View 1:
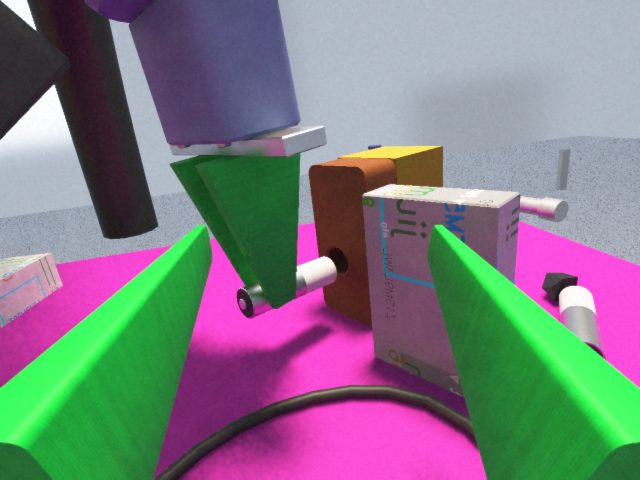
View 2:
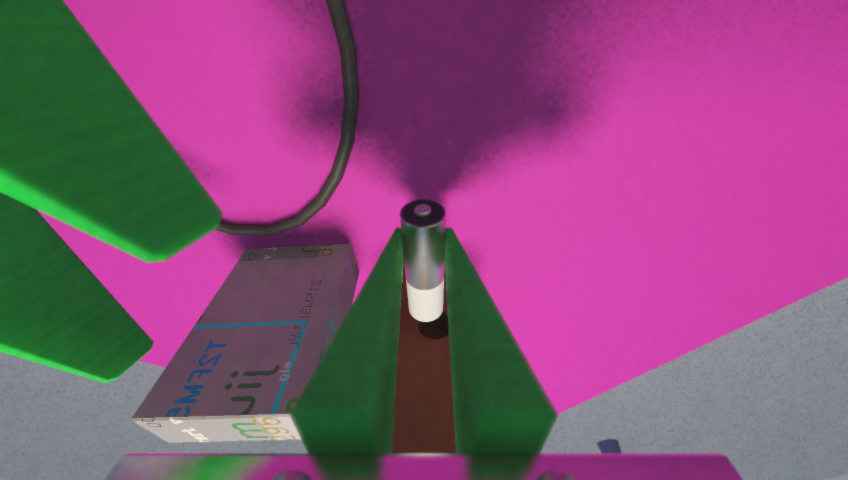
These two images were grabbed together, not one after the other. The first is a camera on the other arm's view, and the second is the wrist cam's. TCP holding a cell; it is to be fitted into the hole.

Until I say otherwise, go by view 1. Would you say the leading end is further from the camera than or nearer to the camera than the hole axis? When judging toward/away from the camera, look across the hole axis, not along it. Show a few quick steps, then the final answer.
View 1: leading end at x=327, y=269, hole at x=336, y=261
View 2: leading end at x=425, y=307, hole at x=434, y=322
Let g be the gap along the axis, d the offset away from view 1's camera, and s the offset downward in view 1
s ≈ 1.9 mm
In view 1 it looks 6.2 mm out along the axis: 0.79 g + 0.61 d = 6.2
In view 2 it looks -3.7 mm across the axis (right is positive): 0.84 d - 0.54 s = -3.7
Solving: g = 10.3 mm, d = -3.2 mm
So: Nearer

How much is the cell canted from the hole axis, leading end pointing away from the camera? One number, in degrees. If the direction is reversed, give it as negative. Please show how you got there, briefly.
If it were straight, the cell would be seen about 54° from end-on
It's seen about 51° from end-on
Its back end leans 54 - 51 = 3° nearer to the camera, so its leading end points further from the camera
So: 3

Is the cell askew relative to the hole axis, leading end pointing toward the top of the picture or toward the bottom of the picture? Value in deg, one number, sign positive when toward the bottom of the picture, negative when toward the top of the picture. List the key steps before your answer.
Leading end at x=327, y=269
50 mm back along its center line: x=244, y=303
If it were straight, that would be at x=244, y=309
The difference has a component of 4.8 px toward the top of the picture
At about 2.3 px/mm, that's 4.8 / 2.3 = 2.1 mm
Its back end leans asin(2.1 / 50) = 2° that way, so its leading end points toward the bottom of the picture
So: 2
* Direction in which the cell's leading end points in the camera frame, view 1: [0.73, -0.24, 0.64]
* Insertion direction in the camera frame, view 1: [0.74, -0.30, 0.60]
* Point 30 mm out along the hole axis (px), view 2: x=436, y=274
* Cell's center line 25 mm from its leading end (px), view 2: x=424, y=266
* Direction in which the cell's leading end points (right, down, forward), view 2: [0.02, 0.73, 0.68]
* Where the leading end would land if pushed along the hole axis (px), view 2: x=425, y=322
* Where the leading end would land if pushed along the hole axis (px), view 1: x=341, y=263

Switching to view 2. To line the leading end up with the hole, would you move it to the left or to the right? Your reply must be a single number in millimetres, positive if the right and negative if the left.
3.7
